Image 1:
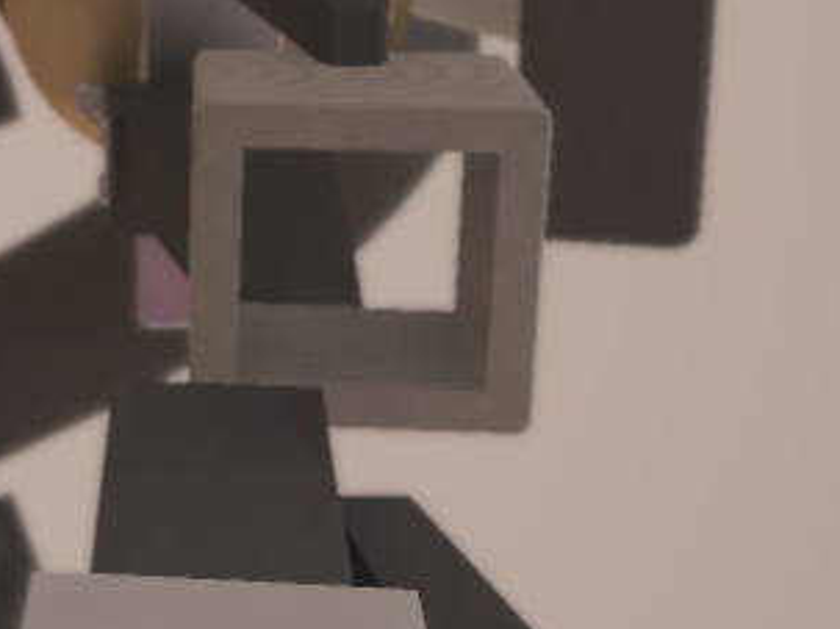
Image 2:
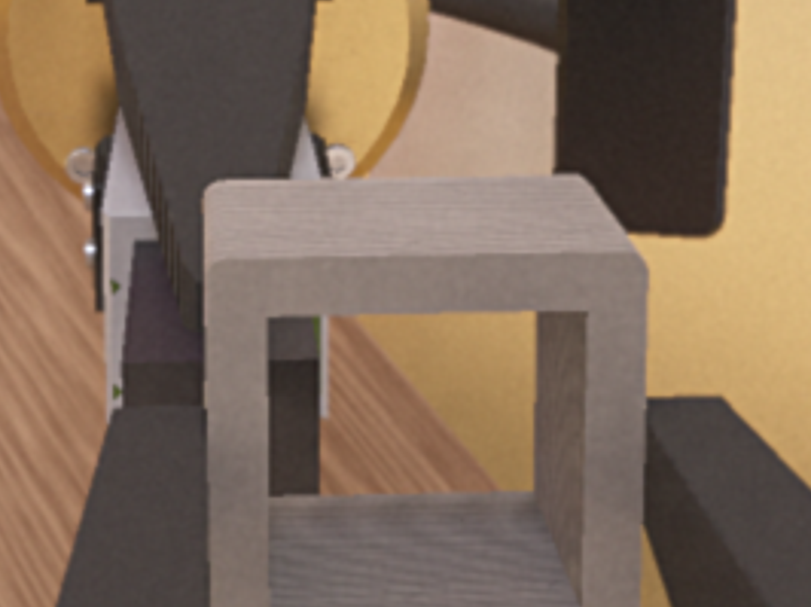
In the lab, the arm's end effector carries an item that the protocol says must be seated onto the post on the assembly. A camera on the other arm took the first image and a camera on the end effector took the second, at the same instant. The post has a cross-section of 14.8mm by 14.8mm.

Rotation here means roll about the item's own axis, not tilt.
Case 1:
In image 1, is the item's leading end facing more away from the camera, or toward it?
toward
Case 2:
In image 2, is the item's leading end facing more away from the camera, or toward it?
away
